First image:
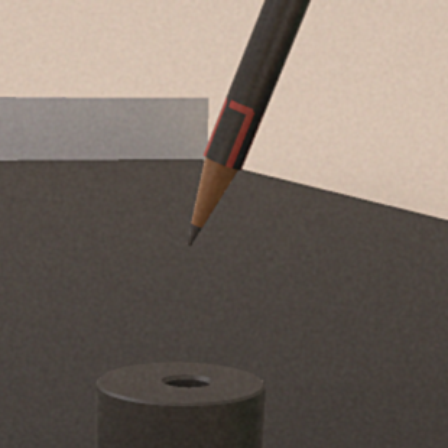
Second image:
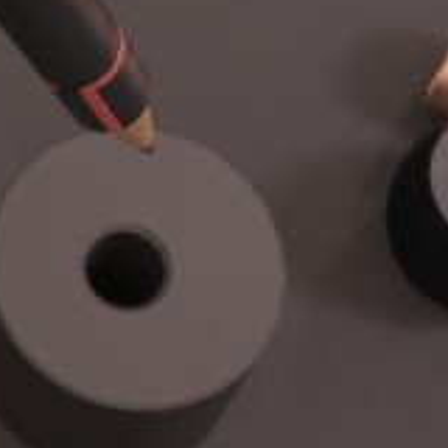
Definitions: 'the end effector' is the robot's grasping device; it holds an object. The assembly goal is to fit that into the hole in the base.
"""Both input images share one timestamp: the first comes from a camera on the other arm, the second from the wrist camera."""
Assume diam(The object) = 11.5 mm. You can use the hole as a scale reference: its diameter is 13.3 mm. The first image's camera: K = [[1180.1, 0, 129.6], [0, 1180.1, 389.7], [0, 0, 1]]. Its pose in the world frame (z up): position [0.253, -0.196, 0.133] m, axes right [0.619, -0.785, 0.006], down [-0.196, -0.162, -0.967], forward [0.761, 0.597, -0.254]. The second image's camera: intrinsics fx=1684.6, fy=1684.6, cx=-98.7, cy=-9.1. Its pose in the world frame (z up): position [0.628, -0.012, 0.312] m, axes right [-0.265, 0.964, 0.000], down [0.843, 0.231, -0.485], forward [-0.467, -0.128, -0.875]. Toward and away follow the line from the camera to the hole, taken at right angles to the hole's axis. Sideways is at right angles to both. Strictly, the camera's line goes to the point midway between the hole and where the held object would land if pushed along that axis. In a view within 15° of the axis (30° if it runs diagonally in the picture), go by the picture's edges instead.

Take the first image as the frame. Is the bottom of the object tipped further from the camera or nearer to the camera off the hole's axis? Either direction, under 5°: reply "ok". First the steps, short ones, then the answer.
If it were straight, the object would be seen about 82° from end-on
It's seen about 79° from end-on
Its upper end leans 82 - 79 = 3° nearer to the camera, so its bottom points further from the camera
Answer: ok
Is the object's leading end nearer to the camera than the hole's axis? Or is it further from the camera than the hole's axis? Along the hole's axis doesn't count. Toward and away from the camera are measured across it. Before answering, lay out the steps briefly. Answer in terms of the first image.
The first image: bottom at x=189, y=245, hole at x=187, y=380
The second image: bottom at x=150, y=151, hole at x=125, y=267
Let g be the gap along the axis, d the offset away from the first image's camera, and s the offset to the right in the first image
s ≈ -0.3 mm
In the first image it looks 38.2 mm out along the axis: 0.97 g + 0.25 d = 38.2
In the second image it looks 16.9 mm out along the axis: 0.36 g - 0.7 d - 0.61 s = 16.9
Solving: g = 40.2 mm, d = -3.2 mm
Answer: Nearer
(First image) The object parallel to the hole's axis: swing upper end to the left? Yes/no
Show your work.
Bottom at x=189, y=245
50 mm back along its center line: x=258, y=74
If it were straight, that would be at x=192, y=61
The difference has a component of 65.5 px to the right
At about 3.72 px/mm, that's 65.5 / 3.72 = 17.6 mm
Its upper end leans asin(17.6 / 50) = 21° that way, so its bottom points to the left
Answer: Yes
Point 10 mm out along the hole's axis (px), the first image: x=188, y=347
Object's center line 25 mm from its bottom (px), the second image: x=107, y=91
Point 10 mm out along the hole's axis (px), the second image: x=132, y=245
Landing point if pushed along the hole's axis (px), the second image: x=119, y=248
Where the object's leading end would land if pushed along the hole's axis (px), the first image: x=186, y=383
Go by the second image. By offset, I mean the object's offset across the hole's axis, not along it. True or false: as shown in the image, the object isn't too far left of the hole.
False
